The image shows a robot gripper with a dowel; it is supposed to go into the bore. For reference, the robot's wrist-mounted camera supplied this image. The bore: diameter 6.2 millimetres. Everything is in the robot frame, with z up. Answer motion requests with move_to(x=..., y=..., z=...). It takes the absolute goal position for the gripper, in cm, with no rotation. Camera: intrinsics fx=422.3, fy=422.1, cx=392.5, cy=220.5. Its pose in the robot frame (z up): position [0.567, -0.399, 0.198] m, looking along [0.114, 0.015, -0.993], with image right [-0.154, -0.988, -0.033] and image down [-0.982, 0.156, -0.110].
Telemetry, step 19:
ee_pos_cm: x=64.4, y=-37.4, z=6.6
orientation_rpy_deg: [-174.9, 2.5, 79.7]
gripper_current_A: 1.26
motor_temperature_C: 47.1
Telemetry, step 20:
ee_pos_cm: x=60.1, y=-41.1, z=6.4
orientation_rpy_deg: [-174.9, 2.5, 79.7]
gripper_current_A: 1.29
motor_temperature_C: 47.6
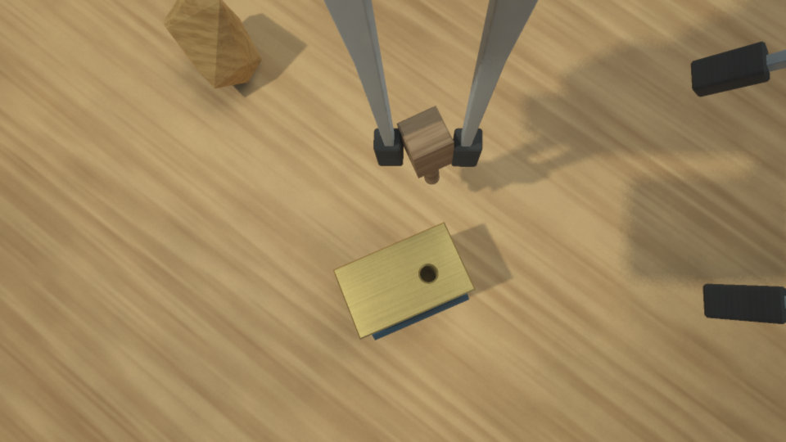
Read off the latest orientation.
[-174.9, 2.5, 79.7]
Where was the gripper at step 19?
x=64.4, y=-37.4, z=6.6
